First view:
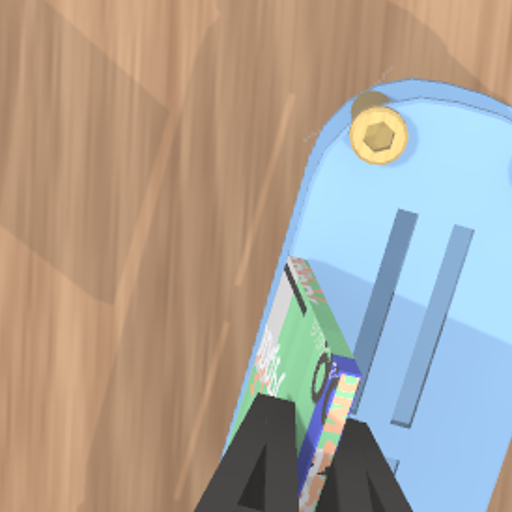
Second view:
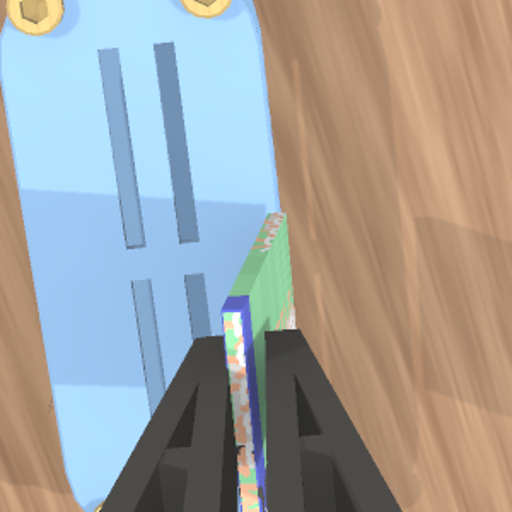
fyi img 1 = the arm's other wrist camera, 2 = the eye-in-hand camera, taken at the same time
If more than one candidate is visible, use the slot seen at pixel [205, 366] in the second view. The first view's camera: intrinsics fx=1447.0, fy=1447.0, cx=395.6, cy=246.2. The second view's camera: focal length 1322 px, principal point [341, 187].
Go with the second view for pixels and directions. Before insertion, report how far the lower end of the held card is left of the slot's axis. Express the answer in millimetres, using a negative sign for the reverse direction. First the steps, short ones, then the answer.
Leading end at [285, 307], slot at [205, 366]
Gap along the axis ≈ 2.3 mm
Pushed straight in, it lands at [285, 300]
Its miss has a component of 78.3 px right
Scale that way ≈ 8.16 px/mm
Offset = 78.3 / 8.16 = 9.6 mm
=> -9.6
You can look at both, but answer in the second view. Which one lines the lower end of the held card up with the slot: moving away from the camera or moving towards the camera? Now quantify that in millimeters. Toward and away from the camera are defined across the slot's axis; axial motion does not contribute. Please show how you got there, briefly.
The second view: leading end at [285, 307], slot at [205, 366]
The first view: leading end at [265, 357], slot at [376, 313]
Let g be the gap along the axis, d the offset away from the second view's camera, and s the offset to the right in the second view
s ≈ 9.6 mm
In the second view it looks -7.8 mm out along the axis: 0.39 g + 0.92 d - 0.07 s = -7.8
In the first view it looks 2.8 mm out along the axis: 0.32 g - 0.8 d - 0.51 s = 2.8
Solving: g = 2.3 mm, d = -8.7 mm
=> 8.7 mm away
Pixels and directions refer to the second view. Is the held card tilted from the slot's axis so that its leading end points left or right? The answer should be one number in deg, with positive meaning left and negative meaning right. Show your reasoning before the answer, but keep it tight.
Leading end at [285, 307]
30 mm back along its center line: [245, 416]
If it were straight, that would be at [292, 414]
The difference has a component of 46.8 px left
At about 10.14 px/mm, that's 46.8 / 10.14 = 4.6 mm
Its tail end leans asin(4.6 / 30) = 9° that way, so its leading end points right
=> -9
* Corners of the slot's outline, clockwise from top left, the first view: [398, 208], [419, 214], [355, 415], [335, 409]
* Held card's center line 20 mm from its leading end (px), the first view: [291, 436]
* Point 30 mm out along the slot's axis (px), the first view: [393, 417]
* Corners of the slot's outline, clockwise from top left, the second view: [183, 275], [203, 273], [227, 454], [208, 456]
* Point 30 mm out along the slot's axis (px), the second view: [195, 483]
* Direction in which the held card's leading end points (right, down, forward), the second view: [0.09, -0.27, 0.96]
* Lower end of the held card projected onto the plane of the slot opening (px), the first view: [265, 350]
